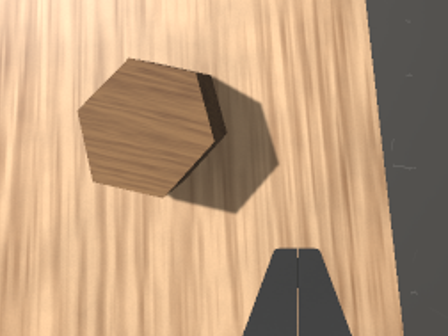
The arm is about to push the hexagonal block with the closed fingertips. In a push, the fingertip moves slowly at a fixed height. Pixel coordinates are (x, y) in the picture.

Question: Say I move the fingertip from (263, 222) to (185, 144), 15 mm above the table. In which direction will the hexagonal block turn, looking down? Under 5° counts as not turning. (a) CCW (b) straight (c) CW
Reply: b
